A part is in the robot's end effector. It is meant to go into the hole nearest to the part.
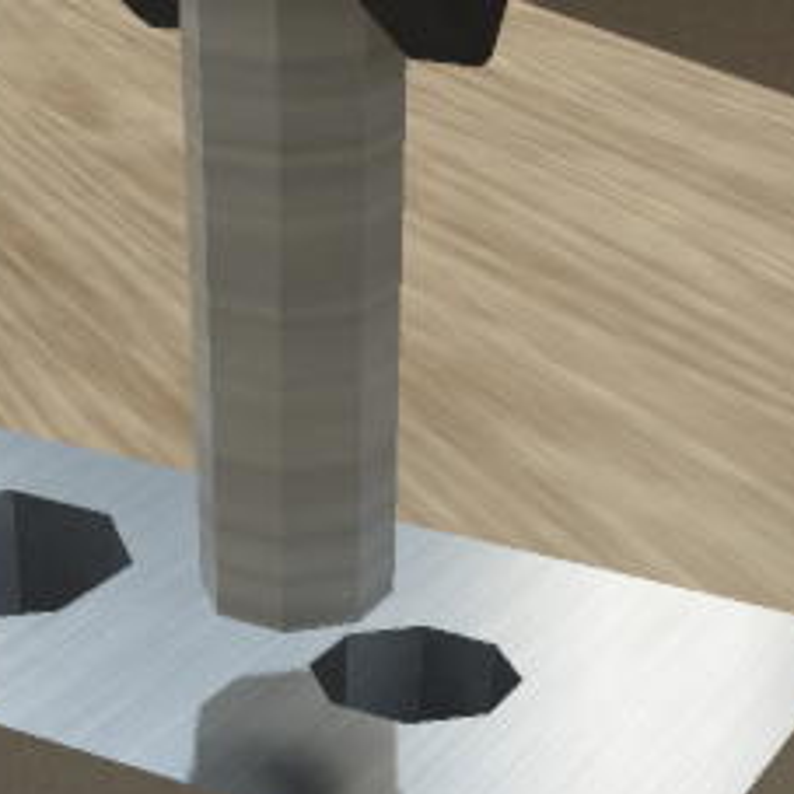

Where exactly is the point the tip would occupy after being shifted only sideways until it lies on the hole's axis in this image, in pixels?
[420, 578]
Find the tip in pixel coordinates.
[296, 586]
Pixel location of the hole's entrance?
[415, 672]
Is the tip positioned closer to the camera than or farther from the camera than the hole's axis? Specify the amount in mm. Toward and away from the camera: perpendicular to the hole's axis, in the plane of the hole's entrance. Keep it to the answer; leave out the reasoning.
2.9 mm closer
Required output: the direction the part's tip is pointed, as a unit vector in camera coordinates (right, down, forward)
[0.02, 0.82, 0.57]
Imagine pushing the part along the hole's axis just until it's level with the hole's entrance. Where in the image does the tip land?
[295, 681]
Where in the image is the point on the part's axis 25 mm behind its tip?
[295, 366]
